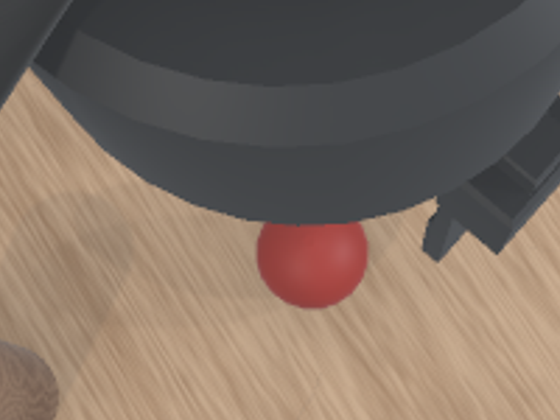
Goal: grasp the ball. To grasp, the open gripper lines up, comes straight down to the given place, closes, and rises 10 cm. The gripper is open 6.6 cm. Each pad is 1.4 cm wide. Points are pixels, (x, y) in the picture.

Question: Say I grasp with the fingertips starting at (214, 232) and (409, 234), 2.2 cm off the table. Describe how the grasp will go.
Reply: It's held firmly, and lifts cleanly.
